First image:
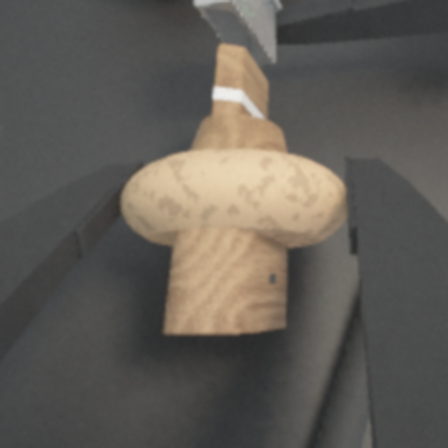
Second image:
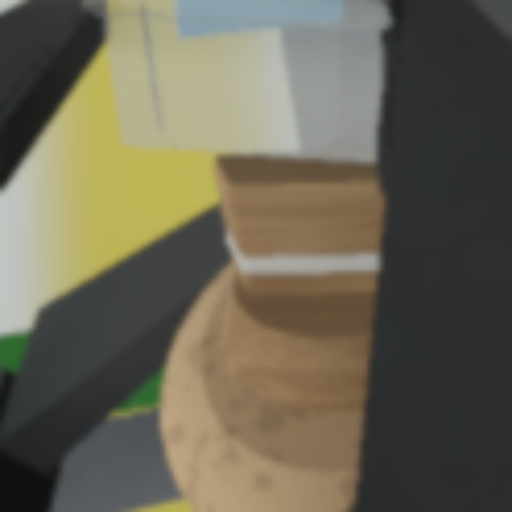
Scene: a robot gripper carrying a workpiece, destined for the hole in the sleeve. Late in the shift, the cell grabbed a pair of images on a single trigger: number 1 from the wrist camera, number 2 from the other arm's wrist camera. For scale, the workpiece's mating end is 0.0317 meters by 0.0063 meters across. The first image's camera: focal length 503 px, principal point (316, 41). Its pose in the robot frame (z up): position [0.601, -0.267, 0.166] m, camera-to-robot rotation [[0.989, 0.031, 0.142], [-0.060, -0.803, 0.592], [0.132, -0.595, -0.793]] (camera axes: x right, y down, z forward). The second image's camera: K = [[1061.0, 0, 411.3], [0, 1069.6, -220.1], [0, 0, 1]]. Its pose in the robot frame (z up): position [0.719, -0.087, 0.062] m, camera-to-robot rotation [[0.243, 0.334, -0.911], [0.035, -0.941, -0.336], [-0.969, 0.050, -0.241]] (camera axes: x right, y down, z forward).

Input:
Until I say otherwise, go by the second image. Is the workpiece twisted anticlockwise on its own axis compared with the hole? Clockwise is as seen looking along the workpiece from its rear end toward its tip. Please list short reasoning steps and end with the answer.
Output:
Across its tip, its midline runs from (214, 169) to (425, 163)
Matched to the hole, that would run from (216, 164) to (424, 168)
So it's rolled about 4° clockwise
Answer: no
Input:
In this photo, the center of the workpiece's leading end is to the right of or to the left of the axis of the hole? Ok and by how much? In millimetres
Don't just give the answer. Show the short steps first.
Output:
Tip at (318, 166), hole at (263, 130)
Gap along the axis ≈ 5.4 mm
Pushed straight in, it lands at (315, 133)
Its miss has a component of 52.0 px to the right
Scale that way ≈ 7.52 px/mm
Offset = 52.0 / 7.52 = 6.9 mm
Answer: 6.9 mm right
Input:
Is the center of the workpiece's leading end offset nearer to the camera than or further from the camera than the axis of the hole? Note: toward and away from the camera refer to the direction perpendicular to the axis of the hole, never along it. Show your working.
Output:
The second image: tip at (318, 166), hole at (263, 130)
The first image: tip at (247, 66), hole at (238, 38)
Let g be the gap along the axis, d the offset away from the second image's camera, and s the offset to the right in the second image
s ≈ 6.9 mm
In the second image it looks 5.7 mm out along the axis: 0.79 g - 0.62 d + 0.02 s = 5.7
In the first image it looks 2.8 mm across the axis (right is positive): -1.0 d + 0.09 s = 2.8
Solving: g = 5.3 mm, d = -2.2 mm
Answer: nearer
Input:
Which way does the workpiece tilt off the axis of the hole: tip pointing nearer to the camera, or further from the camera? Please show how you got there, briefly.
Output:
Tip at (318, 166)
30 mm back along its center line: (347, 324)
If it were straight, that would be at (332, 334)
The difference has a component of 6.1 px further from the camera
At about 5.67 px/mm, that's 6.1 / 5.67 = 1.1 mm
Its rear end leans asin(1.1 / 30) = 2° that way, so its tip points nearer to the camera
Answer: nearer
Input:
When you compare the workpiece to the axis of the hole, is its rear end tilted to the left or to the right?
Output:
right
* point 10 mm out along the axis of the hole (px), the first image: (237, 69)
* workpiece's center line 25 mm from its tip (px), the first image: (242, 151)
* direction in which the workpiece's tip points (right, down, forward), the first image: [-0.01, -0.88, 0.47]
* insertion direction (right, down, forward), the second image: [-0.04, -0.94, -0.35]
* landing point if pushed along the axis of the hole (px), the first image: (247, 50)
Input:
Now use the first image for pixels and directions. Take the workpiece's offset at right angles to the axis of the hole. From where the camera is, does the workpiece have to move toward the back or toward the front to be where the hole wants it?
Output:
front
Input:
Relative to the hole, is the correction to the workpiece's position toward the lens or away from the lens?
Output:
Toward the lens
